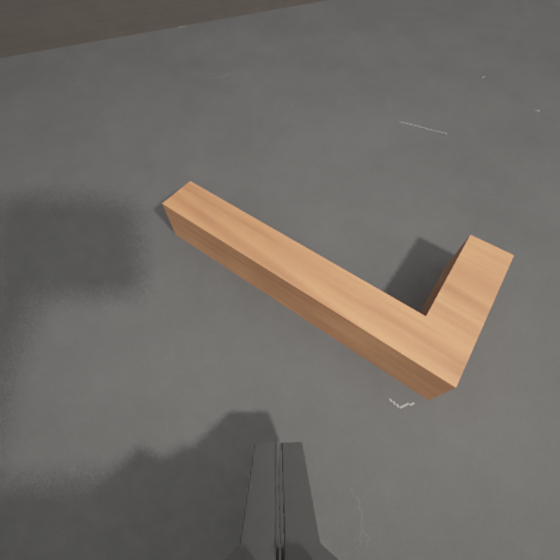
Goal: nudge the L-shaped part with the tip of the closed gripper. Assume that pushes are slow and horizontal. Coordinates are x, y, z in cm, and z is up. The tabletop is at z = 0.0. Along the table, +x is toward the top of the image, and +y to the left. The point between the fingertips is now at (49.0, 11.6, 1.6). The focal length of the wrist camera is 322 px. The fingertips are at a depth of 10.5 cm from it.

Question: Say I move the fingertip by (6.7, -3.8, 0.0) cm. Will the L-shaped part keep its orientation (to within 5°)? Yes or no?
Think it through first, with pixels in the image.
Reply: The push goes from (278, 453) to (367, 277).
In the image, it goes mostly up.
The center of mass is at (337, 283). Projected to the push's height, it's at (338, 278).
The push's line passes right of the center of mass.
Pushing up, right of the center of mass, turns it counterclockwise.
Answer: No

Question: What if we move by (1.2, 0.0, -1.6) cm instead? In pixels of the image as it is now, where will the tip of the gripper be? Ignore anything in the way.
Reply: (278, 419)

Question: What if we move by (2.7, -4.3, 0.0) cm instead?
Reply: (396, 370)
